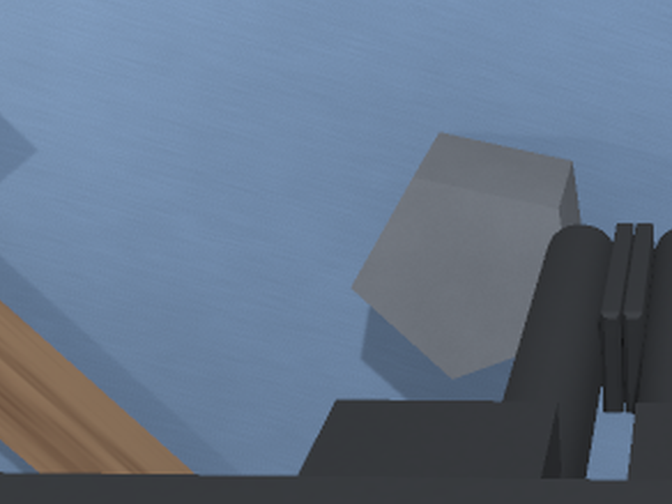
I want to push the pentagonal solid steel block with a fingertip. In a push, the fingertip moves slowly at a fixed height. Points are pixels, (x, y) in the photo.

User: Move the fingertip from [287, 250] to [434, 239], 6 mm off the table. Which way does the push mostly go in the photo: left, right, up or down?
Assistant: right

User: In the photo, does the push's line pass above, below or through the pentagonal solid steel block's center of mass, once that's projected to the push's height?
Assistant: Through it

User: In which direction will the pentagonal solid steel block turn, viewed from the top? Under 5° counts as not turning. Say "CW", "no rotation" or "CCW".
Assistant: no rotation
